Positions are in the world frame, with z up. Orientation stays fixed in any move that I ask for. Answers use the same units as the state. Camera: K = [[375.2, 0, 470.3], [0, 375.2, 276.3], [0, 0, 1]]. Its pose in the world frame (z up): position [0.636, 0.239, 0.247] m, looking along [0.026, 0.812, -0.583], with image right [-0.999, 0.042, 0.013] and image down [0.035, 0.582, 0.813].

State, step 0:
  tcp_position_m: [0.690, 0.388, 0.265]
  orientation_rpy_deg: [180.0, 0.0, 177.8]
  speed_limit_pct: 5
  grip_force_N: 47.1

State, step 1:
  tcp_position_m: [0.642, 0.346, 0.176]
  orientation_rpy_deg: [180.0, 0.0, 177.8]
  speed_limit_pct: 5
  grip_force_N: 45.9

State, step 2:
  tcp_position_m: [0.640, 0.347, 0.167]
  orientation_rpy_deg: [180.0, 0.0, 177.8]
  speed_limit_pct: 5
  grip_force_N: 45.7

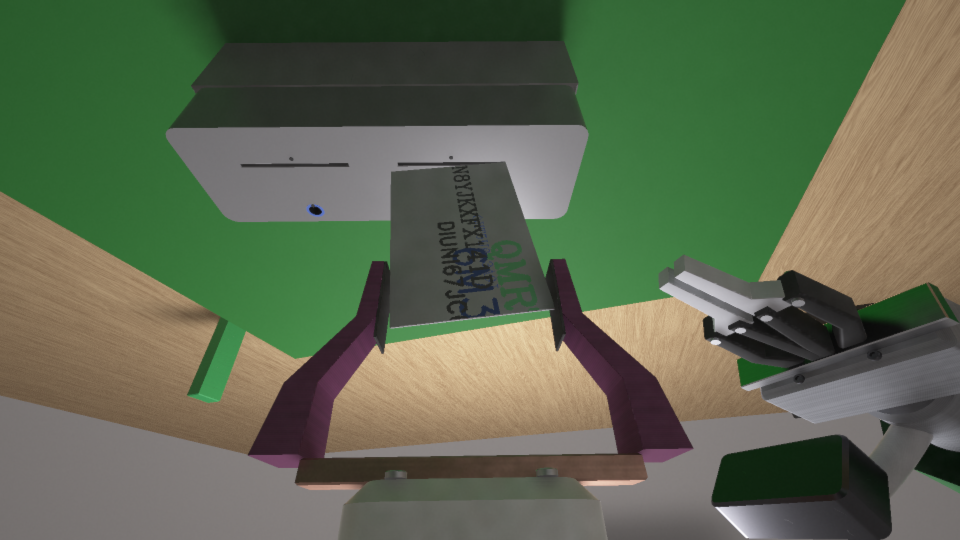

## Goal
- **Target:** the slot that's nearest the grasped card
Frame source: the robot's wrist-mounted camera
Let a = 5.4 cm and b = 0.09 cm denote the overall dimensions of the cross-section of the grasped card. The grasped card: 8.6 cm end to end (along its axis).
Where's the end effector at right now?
[0.640, 0.347, 0.167]
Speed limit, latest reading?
5%
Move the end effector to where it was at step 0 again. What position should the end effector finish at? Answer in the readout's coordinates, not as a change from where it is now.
[0.690, 0.388, 0.265]
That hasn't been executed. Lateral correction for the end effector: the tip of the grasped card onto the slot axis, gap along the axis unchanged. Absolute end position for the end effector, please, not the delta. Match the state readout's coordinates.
[0.640, 0.356, 0.167]
